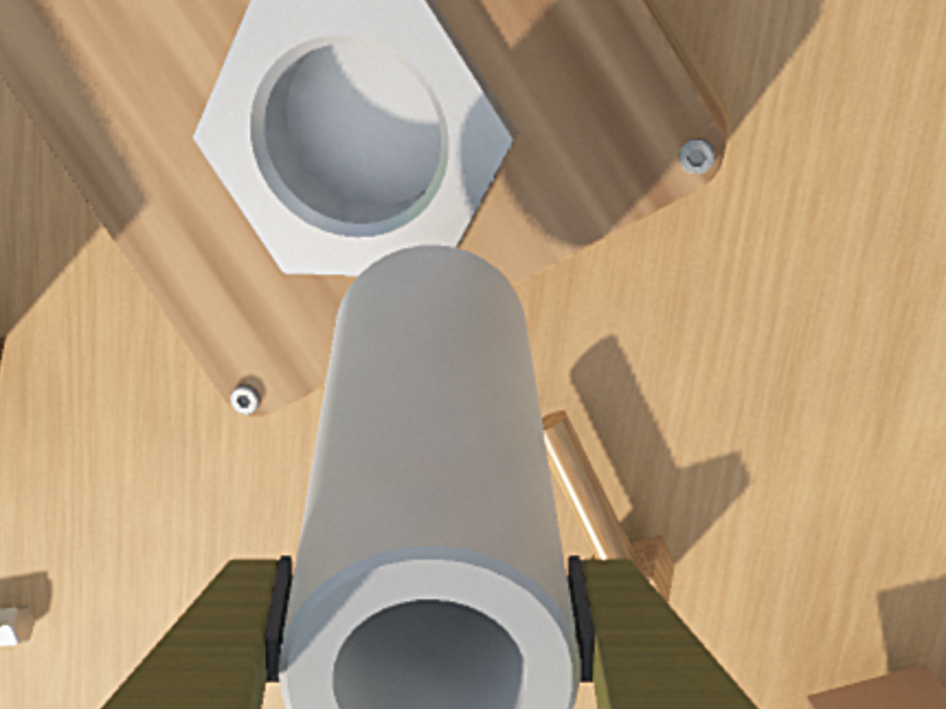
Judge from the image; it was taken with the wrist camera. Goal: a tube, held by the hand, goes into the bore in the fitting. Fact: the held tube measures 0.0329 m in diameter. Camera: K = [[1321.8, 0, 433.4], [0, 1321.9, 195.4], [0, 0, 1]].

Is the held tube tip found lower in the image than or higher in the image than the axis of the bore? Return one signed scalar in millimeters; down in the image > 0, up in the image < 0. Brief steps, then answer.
Tip at (431, 333), bore at (347, 138)
Gap along the axis ≈ 15.1 mm
Pushed straight in, it lands at (453, 300)
Its miss has a component of 152.2 px down in the image
Scale that way ≈ 5.22 px/mm
Offset = 152.2 / 5.22 = 29.2 mm
Final answer: 29.2

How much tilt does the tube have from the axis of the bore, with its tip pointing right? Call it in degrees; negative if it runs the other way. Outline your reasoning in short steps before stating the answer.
Tip at (431, 333)
50 mm back along its center line: (430, 489)
If it were straight, that would be at (334, 481)
The difference has a component of 93.2 px right
At about 7.07 px/mm, that's 93.2 / 7.07 = 13.2 mm
Its back end leans asin(13.2 / 50) = 15° that way, so its tip points left
Final answer: -15

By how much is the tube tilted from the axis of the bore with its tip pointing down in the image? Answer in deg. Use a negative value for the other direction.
0

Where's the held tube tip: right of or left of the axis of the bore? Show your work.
Tip at (431, 333), bore at (347, 138)
Gap along the axis ≈ 15.1 mm
Pushed straight in, it lands at (453, 300)
Its miss has a component of 104.8 px right
Scale that way ≈ 5.34 px/mm
Offset = 104.8 / 5.34 = 19.6 mm
Final answer: right
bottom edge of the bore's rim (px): (349, 226)
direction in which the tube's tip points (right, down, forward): [0.00, -0.32, 0.95]
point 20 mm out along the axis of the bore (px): (308, 171)
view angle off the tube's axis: 25 degrees
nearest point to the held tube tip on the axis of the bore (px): (318, 162)
